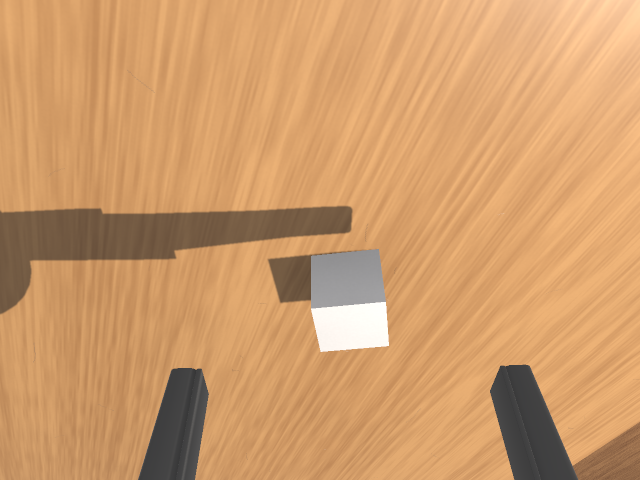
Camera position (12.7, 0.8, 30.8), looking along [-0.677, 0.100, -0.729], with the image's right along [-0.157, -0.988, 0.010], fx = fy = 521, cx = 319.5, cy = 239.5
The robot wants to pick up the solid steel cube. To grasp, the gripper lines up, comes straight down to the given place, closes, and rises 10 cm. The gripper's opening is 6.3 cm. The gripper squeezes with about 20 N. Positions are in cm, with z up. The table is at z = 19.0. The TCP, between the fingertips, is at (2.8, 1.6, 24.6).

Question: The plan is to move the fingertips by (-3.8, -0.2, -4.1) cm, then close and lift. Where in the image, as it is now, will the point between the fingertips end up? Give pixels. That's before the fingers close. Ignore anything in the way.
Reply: (363, 329)

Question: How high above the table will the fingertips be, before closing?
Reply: 1.5 cm

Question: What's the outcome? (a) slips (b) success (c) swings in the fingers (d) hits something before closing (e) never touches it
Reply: b

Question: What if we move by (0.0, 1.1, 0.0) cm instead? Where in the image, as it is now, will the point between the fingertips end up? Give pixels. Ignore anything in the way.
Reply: (302, 384)
